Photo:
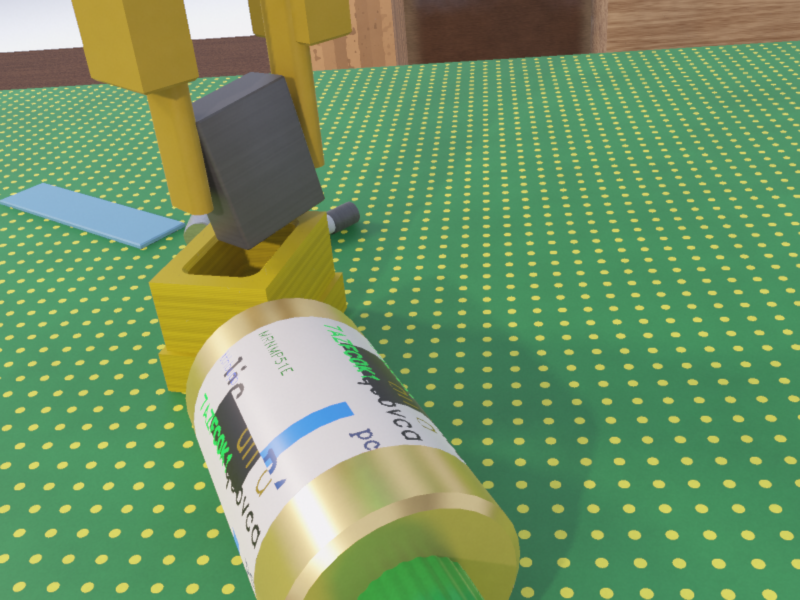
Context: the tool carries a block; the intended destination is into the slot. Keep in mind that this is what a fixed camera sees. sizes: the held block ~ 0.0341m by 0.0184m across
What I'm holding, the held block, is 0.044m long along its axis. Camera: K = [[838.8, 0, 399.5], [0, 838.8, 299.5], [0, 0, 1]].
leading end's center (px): [272, 219]
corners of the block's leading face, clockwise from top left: [218, 239], [293, 191], [324, 199], [248, 250]
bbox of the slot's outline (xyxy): [182, 217, 298, 275]
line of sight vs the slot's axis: 65°
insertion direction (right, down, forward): [0.08, 0.86, 0.50]
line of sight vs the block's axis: 65°
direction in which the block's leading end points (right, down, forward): [0.24, 0.81, 0.54]
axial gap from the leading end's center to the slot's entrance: 3.3 mm
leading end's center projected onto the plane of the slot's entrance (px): [273, 228]
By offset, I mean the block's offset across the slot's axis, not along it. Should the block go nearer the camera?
Yes
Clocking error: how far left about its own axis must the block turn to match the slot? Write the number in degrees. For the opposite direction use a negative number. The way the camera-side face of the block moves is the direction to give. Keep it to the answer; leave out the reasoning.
-30
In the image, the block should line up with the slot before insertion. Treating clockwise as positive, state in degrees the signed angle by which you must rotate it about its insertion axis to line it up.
-30°
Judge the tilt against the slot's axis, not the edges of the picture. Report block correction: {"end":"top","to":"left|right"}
{"end":"top","to":"right"}
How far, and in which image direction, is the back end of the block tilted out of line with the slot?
10° to the left
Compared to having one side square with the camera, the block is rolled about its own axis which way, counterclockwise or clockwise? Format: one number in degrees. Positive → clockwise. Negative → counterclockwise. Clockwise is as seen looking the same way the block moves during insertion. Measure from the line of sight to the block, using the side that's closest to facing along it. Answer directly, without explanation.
-29
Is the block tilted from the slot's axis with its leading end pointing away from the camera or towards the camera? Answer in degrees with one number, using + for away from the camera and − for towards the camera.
1
